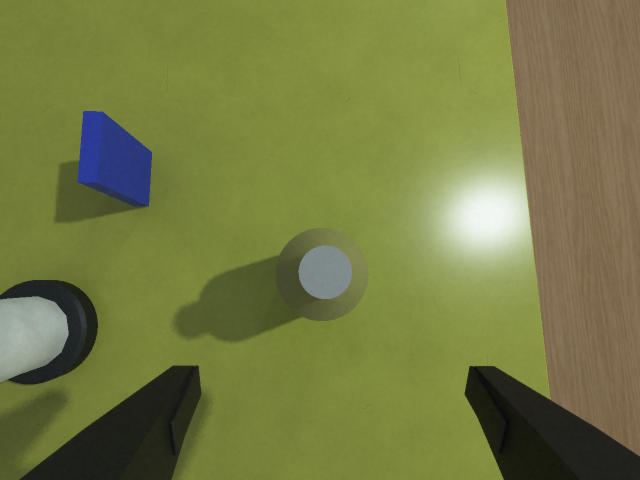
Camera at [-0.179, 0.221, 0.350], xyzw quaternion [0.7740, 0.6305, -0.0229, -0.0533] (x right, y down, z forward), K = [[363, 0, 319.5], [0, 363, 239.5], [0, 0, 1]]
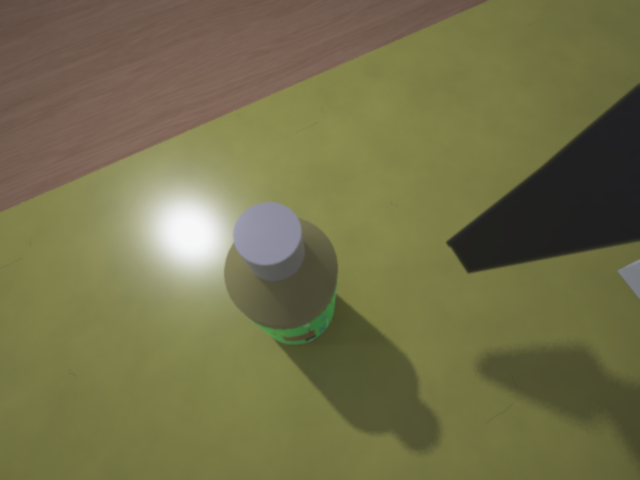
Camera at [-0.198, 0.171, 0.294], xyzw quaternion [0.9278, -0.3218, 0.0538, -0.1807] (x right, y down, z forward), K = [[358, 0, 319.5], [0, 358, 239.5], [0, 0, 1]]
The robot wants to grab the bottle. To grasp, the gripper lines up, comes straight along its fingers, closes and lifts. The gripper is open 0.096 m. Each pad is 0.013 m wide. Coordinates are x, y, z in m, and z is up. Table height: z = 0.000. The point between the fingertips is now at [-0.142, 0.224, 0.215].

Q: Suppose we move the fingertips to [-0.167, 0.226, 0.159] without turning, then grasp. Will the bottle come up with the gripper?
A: No
